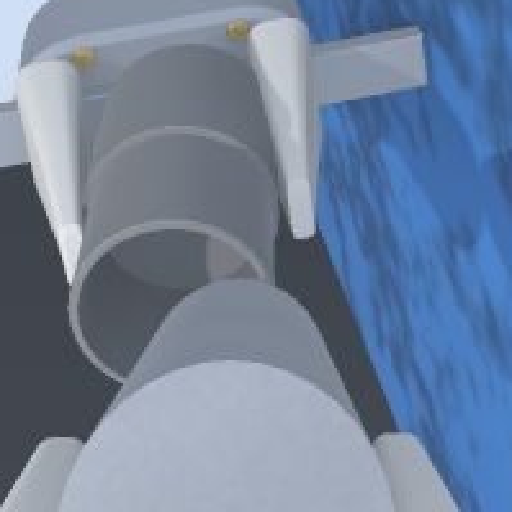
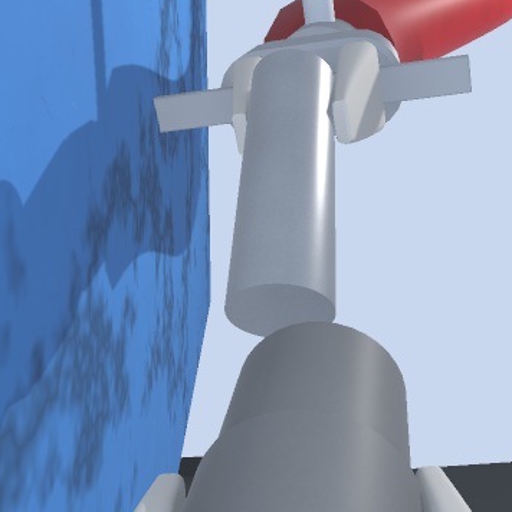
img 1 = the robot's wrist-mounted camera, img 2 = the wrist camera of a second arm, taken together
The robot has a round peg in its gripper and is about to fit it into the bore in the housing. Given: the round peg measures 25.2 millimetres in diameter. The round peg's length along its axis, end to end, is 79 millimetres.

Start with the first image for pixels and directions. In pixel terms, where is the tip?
x=237, y=373

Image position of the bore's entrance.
x=172, y=310

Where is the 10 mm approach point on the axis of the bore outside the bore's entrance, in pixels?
x=168, y=353

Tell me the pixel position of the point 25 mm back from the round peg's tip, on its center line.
x=235, y=406

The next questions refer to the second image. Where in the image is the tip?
x=280, y=313

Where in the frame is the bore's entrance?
x=321, y=395

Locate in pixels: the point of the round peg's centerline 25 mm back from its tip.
x=285, y=223

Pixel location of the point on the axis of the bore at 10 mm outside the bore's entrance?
x=325, y=364

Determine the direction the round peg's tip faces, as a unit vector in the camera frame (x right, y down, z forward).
[0.00, 0.75, -0.66]

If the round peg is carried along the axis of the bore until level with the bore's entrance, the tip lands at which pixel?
x=264, y=371

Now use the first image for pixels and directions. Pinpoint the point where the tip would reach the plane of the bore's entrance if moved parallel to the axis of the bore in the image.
x=238, y=276

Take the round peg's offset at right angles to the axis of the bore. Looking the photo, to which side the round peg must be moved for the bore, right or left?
Left

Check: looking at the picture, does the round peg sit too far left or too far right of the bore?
Too far right

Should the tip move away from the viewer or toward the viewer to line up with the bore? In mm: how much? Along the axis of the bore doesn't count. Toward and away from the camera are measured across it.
away, 6.7 mm

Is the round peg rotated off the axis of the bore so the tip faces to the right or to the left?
right

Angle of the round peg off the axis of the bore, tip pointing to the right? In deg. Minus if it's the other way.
2

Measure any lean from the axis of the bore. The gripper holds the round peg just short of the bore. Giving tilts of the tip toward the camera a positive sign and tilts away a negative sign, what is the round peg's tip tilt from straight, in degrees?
-31°

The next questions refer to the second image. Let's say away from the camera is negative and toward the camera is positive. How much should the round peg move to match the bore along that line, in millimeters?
-2.6 mm
